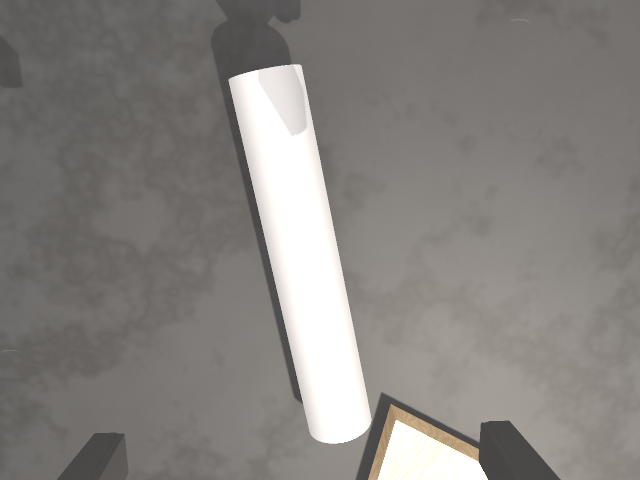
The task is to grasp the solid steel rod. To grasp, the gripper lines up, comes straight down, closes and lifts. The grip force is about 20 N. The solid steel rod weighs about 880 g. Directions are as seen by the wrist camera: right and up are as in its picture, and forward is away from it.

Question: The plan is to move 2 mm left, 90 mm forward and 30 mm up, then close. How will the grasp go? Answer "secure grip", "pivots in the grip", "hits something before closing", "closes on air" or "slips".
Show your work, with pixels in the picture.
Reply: Open fingertips: [208, 283] and [405, 279]
Their height above the table: 33 mm
Way in: clear.
Between the pads: nothing. They close 3 mm short of it.
Answer: closes on air
